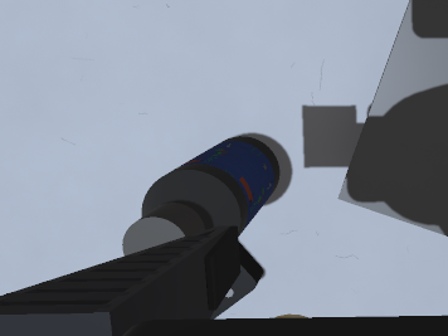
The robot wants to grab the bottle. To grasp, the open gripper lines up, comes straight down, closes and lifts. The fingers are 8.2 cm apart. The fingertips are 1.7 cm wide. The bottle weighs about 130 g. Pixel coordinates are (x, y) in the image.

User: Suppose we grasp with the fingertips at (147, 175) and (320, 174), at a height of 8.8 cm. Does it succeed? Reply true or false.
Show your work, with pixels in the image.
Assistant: Way in: clear.
The fingers overlap it by 0.2 cm from their tips.
They only catch its edge, so the first finger pushes it aside.
Answer: false
